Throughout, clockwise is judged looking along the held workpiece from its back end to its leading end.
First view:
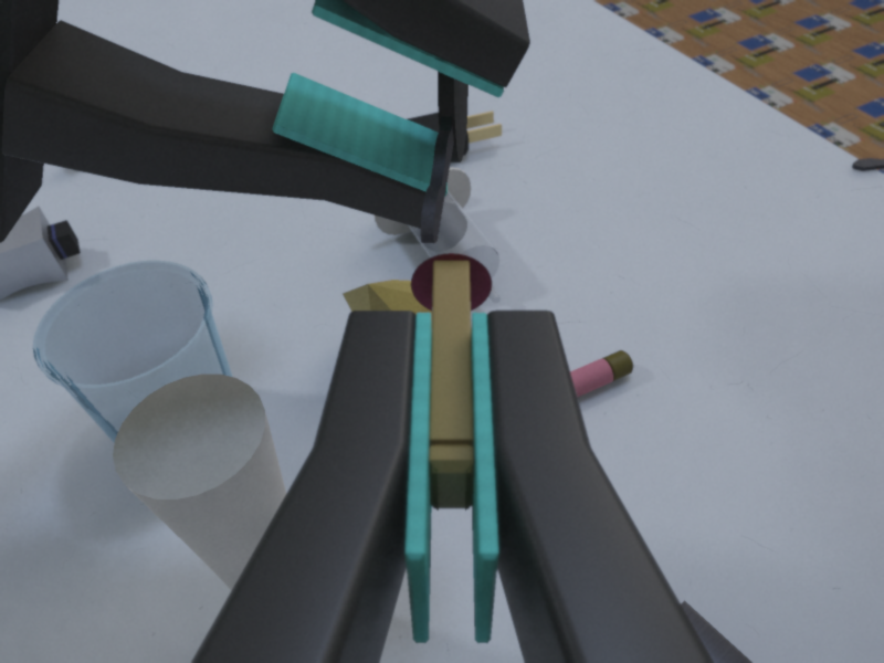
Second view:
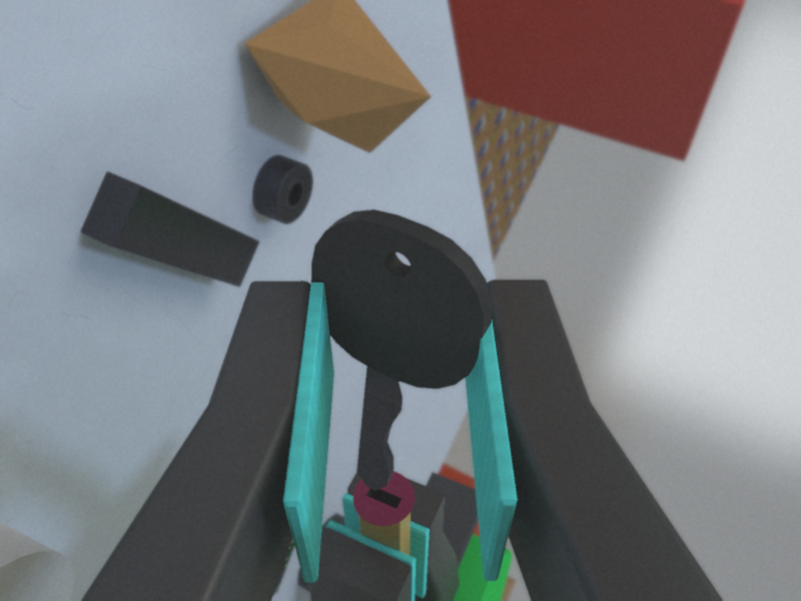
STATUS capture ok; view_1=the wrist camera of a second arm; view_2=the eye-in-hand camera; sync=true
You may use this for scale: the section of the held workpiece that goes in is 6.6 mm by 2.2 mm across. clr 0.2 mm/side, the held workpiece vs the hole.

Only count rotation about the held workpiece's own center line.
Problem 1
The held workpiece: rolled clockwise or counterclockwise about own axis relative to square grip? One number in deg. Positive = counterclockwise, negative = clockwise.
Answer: -28
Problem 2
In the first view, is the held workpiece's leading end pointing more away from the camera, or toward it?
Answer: Toward
